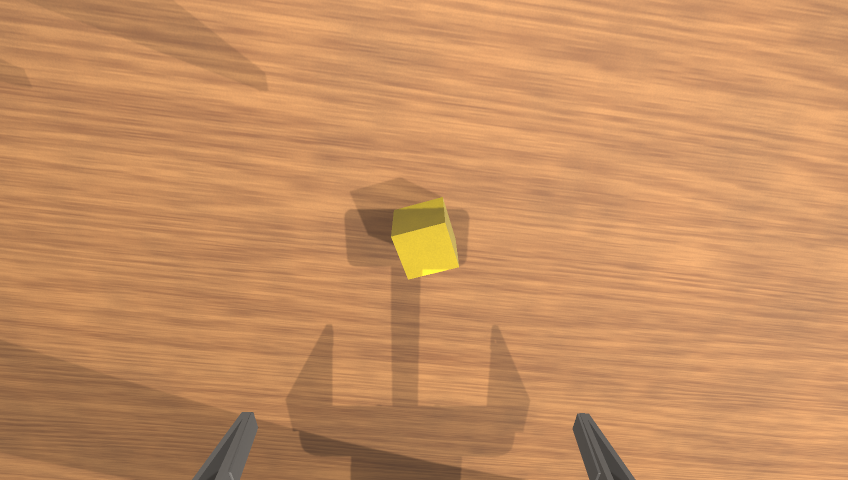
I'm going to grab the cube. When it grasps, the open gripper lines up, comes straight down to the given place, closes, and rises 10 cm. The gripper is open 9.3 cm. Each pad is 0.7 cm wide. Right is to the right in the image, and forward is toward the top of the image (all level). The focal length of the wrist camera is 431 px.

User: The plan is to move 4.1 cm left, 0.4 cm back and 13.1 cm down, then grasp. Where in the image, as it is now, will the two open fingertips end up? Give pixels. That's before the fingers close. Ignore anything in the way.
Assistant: (259, 215) and (427, 217)

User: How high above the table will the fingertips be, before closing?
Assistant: 0.9 cm

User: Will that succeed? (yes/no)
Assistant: no

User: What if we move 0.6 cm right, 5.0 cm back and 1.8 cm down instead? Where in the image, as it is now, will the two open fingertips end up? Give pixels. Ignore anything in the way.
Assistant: (314, 458) and (553, 458)

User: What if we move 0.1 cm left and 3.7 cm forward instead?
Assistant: (221, 324) and (599, 327)

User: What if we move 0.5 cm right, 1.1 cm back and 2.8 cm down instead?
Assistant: (302, 370) and (559, 371)

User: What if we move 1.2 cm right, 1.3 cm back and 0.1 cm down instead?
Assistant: (304, 444) and (603, 444)

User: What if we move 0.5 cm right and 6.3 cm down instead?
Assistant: (317, 285) and (541, 287)

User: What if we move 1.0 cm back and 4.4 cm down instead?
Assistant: (297, 336) and (536, 337)
